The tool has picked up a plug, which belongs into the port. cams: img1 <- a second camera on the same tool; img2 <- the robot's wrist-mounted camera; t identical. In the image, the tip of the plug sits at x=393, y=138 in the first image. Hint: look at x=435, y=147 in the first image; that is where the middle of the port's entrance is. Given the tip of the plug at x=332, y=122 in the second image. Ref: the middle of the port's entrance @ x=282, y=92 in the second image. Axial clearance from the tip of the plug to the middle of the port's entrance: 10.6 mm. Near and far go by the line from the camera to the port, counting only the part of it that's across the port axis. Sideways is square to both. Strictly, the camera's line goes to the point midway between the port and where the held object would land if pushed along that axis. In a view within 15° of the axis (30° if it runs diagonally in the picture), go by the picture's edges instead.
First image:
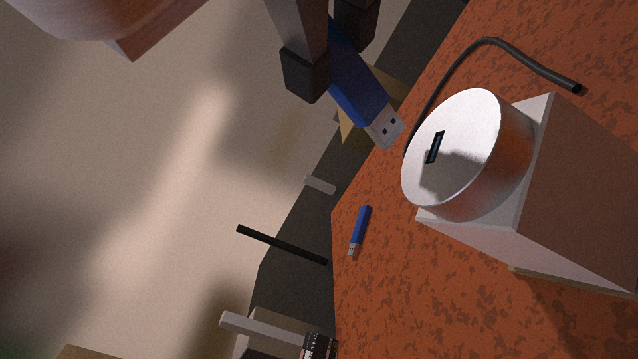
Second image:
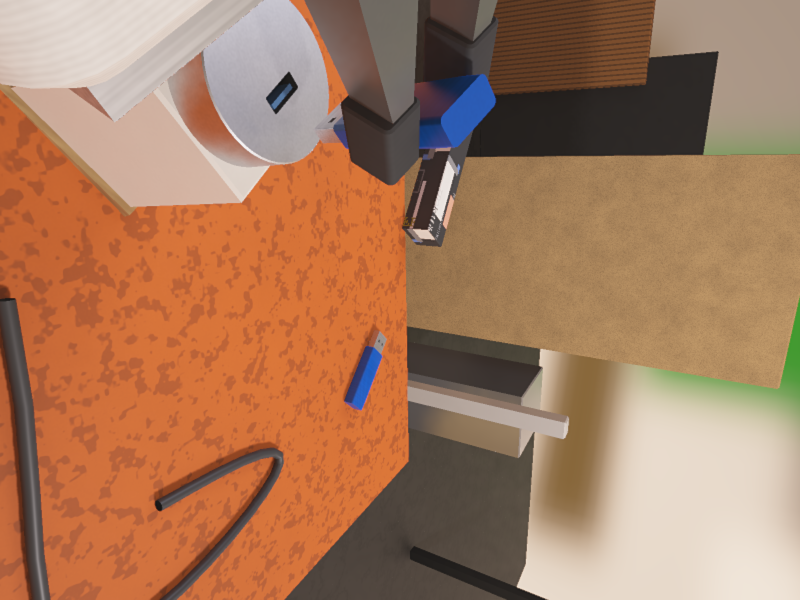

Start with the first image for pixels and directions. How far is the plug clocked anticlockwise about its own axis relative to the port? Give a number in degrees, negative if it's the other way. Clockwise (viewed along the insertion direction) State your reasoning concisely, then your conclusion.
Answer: Across its tip, its midline runs from x=384, y=150 to x=402, y=126
Matched to the port, that would run from x=384, y=150 to x=402, y=126
So it's rolled about 0°
Final answer: 0
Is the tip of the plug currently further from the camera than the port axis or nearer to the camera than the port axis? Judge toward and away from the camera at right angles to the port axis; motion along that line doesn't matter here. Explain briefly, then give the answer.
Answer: The first image: tip at x=393, y=138, port at x=435, y=147
The second image: tip at x=332, y=122, port at x=282, y=92
Let g be the gap along the axis, d the offset away from the first image's camera, and s the offset downward in the first image
s ≈ 4.4 mm
In the first image it looks 13.9 mm out along the axis: 0.85 g + 0.53 d - 0.01 s = 13.9
In the second image it looks 9.3 mm across the axis (down is positive): 1.0 d - 0.02 s = 9.3
Solving: g = 10.6 mm, d = 9.4 mm
Final answer: Further
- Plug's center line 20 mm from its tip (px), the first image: x=361, y=96
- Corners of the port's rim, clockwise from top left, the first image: x=435, y=132, x=445, y=129, x=434, y=162, x=424, y=164
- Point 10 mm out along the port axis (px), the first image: x=412, y=134
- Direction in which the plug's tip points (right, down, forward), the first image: [0.64, 0.67, 0.37]
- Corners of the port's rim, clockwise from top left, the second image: x=289, y=70, x=298, y=87, x=275, y=115, x=265, y=98
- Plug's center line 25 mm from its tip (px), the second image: x=389, y=117
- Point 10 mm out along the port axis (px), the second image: x=311, y=87
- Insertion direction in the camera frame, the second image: [-0.85, -0.08, 0.53]
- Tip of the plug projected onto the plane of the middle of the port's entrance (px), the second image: x=302, y=126
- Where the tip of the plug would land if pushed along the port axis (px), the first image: x=416, y=150
